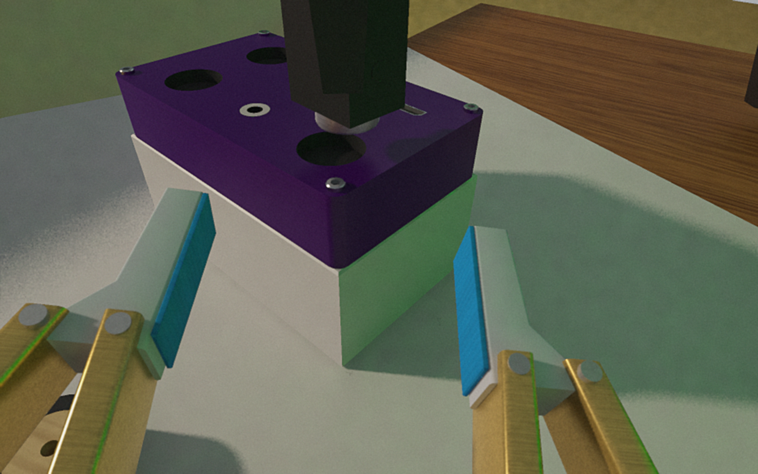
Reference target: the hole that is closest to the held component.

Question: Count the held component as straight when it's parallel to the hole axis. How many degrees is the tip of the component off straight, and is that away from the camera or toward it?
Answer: 2°, toward the camera

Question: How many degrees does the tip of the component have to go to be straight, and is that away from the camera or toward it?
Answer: 2°, away from the camera

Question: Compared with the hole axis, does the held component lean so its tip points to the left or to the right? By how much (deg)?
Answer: Right, 1°

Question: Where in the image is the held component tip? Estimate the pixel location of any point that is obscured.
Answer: (347, 121)

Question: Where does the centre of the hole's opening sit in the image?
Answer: (331, 147)

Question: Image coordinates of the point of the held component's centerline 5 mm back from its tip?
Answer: (347, 107)

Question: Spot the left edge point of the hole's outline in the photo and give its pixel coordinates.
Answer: (296, 148)

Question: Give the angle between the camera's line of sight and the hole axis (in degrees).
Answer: 61°

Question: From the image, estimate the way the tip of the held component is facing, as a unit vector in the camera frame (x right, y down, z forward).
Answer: [-0.01, 0.79, 0.62]

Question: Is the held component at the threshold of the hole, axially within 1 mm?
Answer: No

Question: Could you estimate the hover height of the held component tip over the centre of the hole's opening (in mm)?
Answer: 11.1 mm

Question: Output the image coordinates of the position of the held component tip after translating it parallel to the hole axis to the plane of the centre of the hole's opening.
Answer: (348, 148)

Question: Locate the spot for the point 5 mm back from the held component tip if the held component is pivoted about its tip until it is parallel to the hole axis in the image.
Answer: (347, 108)
